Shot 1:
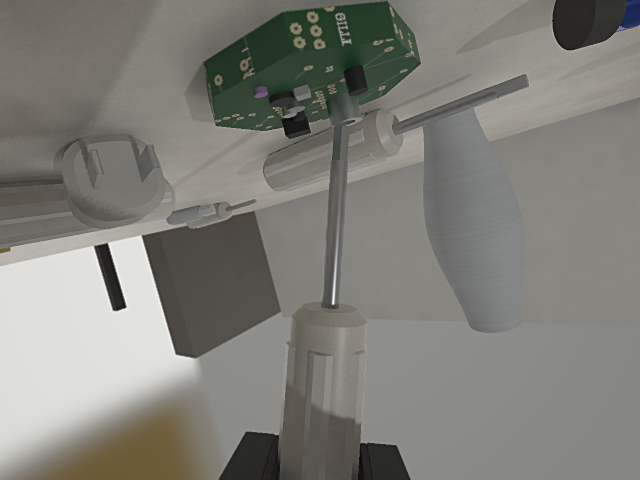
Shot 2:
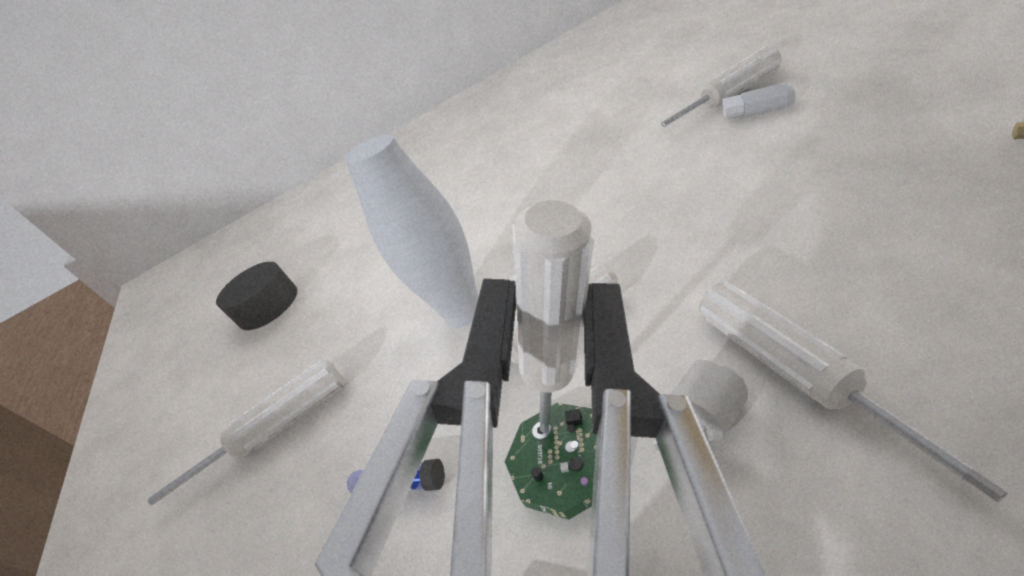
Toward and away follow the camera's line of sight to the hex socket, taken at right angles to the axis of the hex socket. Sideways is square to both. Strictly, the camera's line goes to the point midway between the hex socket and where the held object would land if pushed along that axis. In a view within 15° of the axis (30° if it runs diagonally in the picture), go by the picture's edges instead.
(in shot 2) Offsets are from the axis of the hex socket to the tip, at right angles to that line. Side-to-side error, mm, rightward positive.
1.5 mm
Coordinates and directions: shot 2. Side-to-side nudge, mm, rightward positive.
-1.5 mm
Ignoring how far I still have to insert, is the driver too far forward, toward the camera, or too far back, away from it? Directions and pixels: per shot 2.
It's too far forward.
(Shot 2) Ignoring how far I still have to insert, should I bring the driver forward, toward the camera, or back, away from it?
I should bring it back.
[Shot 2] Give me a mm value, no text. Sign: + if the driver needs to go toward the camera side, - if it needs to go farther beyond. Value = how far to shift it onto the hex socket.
-0.9
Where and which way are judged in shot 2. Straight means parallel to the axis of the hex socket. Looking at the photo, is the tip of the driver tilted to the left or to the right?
To the left.
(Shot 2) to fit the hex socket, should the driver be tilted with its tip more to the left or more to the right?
right
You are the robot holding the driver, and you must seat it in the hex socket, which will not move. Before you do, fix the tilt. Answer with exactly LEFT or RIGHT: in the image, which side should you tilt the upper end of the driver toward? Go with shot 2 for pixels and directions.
LEFT
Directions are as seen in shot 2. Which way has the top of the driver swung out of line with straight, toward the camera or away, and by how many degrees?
Toward the camera, 14°
